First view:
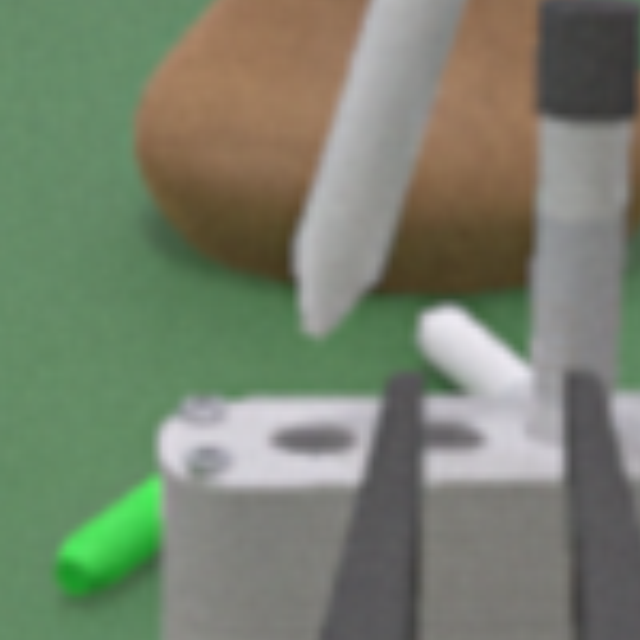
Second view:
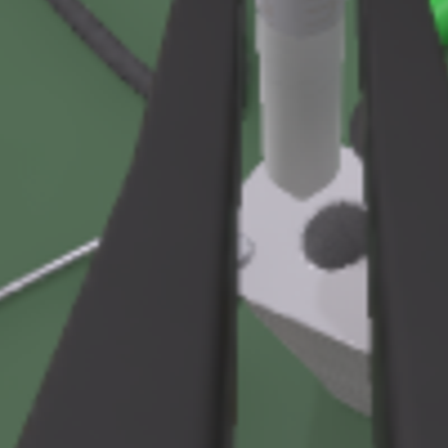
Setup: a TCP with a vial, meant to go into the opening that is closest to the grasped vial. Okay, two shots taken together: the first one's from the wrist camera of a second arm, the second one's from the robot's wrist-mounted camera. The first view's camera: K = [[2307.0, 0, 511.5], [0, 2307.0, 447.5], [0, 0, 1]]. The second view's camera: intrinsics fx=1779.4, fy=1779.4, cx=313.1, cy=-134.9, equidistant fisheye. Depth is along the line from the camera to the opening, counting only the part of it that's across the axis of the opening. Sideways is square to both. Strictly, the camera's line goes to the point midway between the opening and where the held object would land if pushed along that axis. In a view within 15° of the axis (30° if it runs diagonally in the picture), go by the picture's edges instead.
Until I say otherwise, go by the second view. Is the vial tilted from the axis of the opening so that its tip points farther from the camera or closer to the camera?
Farther
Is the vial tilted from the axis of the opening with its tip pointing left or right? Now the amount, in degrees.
Left, 17 degrees
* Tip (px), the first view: (314, 333)
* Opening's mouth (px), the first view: (314, 437)
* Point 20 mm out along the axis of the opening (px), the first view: (315, 280)
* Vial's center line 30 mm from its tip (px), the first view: (390, 90)
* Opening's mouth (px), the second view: (336, 234)
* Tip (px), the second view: (302, 193)
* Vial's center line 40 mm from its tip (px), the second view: (301, 33)
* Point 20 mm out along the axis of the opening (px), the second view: (285, 170)
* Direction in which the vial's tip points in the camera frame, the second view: [0.00, 0.63, 0.78]
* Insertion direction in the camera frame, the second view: [0.35, 0.59, 0.72]
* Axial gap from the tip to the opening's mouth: 13.4 mm
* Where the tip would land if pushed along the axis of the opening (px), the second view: (335, 235)
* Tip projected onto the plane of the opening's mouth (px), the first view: (314, 437)
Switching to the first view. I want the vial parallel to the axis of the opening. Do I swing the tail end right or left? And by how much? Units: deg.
Left, 17 degrees
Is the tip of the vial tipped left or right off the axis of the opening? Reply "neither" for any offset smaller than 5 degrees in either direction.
Left
